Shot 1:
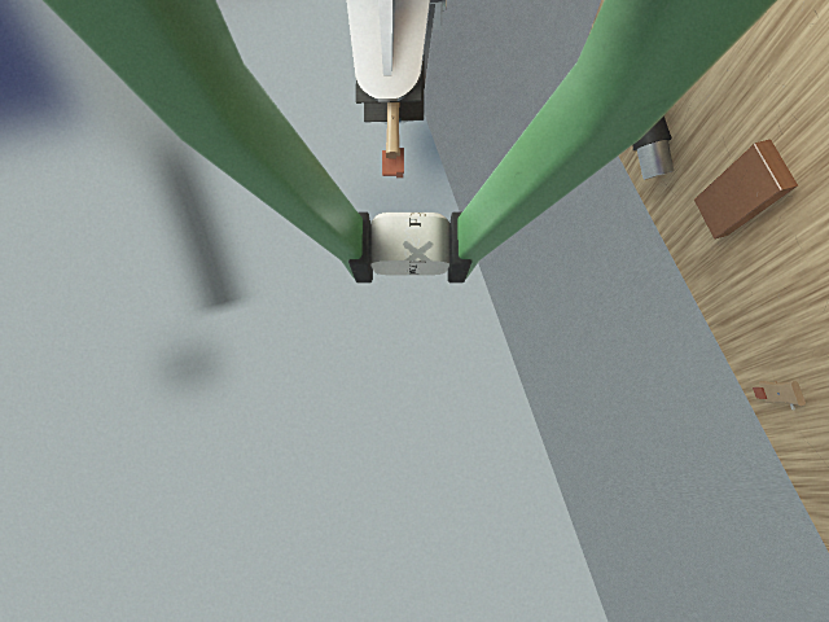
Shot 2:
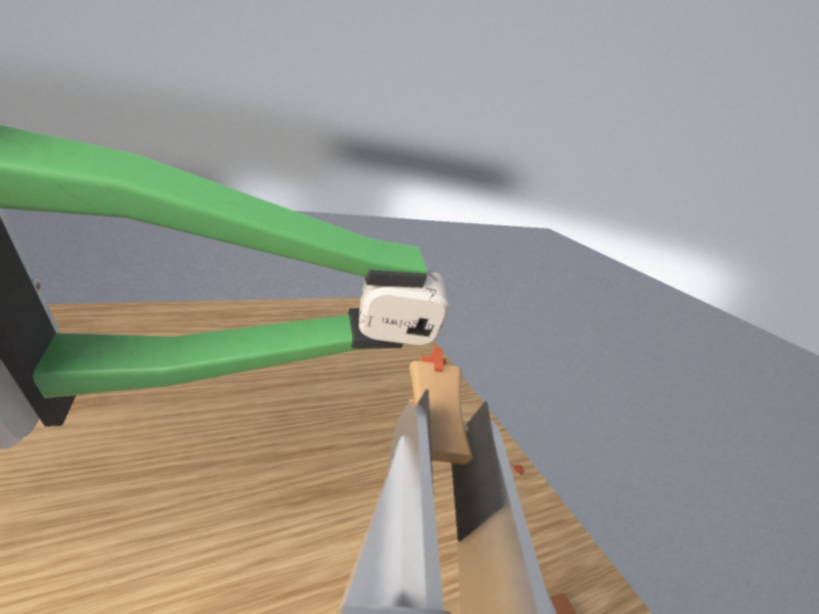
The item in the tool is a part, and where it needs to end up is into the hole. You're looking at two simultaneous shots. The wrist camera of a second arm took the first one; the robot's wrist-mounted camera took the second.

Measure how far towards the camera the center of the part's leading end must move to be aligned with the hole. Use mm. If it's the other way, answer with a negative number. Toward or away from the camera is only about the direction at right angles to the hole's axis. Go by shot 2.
-7.3

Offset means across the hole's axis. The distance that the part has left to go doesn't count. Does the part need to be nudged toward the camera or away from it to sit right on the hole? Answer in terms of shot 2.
Away from it

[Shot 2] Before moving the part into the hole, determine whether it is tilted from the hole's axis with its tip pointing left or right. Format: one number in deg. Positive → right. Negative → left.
3

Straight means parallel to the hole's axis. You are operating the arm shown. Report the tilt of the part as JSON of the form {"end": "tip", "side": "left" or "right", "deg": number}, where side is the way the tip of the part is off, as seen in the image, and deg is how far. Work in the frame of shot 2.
{"end": "tip", "side": "right", "deg": 3}

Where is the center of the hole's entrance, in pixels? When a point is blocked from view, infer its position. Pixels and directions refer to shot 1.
(414, 228)

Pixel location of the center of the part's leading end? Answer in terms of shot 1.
(392, 175)

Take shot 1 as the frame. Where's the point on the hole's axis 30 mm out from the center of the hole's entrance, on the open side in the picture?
(414, 148)

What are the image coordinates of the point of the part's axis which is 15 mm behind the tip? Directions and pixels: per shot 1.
(393, 134)

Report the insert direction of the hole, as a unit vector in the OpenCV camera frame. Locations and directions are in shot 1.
[0.00, 1.00, -0.09]

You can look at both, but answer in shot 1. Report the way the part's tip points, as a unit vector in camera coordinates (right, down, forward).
[0.00, 1.00, -0.03]

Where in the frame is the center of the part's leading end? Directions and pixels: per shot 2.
(434, 354)

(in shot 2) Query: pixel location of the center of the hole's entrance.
(420, 327)

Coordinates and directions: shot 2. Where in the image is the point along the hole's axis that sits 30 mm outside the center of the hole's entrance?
(428, 395)

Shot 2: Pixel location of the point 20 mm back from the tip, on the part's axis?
(438, 409)

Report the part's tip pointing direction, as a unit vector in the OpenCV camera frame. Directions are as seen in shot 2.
[0.00, -0.66, 0.75]

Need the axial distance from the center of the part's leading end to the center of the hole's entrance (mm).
20.1

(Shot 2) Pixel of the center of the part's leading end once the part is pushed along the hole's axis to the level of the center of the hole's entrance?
(428, 311)

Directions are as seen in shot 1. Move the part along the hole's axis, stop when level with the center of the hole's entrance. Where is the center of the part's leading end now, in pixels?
(392, 228)
